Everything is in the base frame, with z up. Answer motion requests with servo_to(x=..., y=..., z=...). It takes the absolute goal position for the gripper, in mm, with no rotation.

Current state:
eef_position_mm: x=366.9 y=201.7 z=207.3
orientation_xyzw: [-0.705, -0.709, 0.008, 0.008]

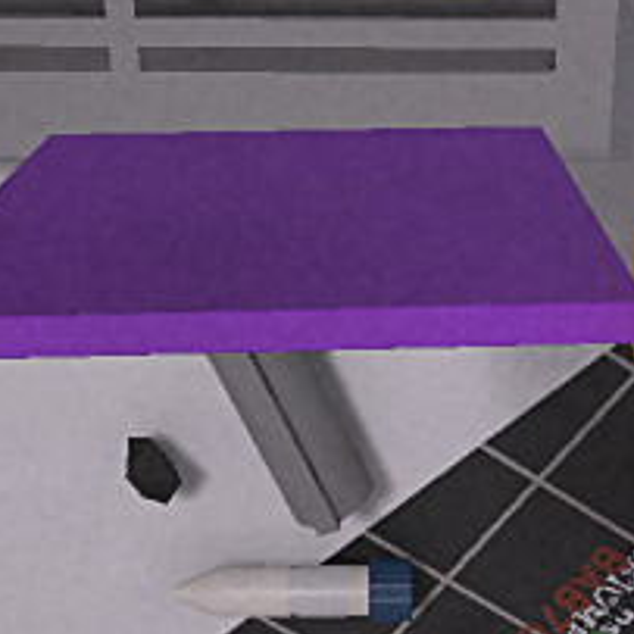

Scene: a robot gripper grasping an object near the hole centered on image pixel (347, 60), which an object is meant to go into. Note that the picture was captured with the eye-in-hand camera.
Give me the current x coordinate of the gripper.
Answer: 366.9 mm
